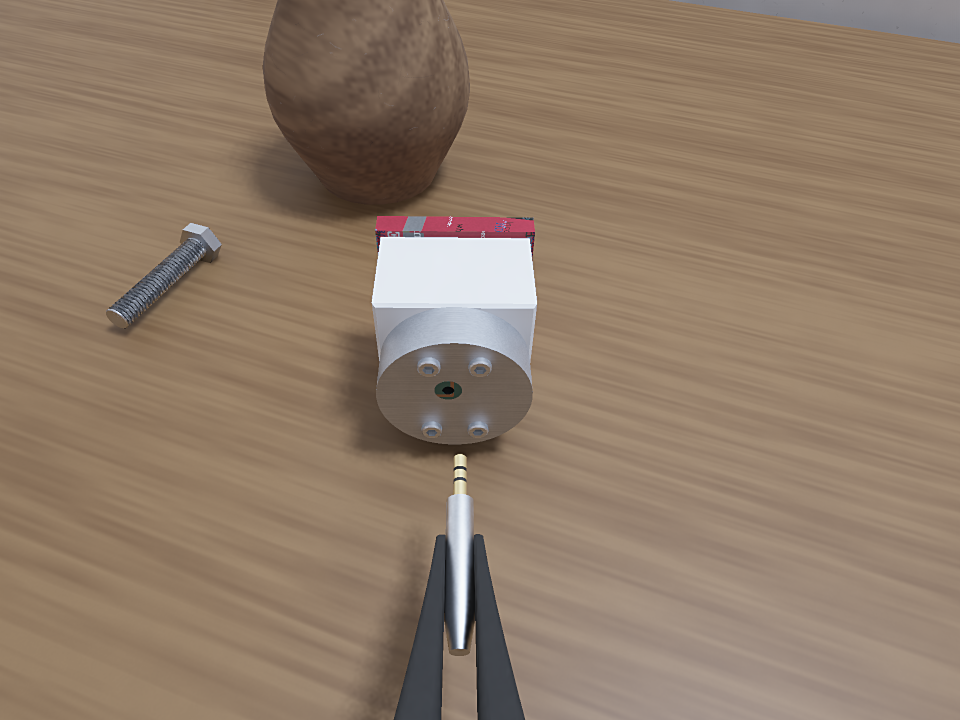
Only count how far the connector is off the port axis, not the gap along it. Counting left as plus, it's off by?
-3.6 mm
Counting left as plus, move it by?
3.6 mm
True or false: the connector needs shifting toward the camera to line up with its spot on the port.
False
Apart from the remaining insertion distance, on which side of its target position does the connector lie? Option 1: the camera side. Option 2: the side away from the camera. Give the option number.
1
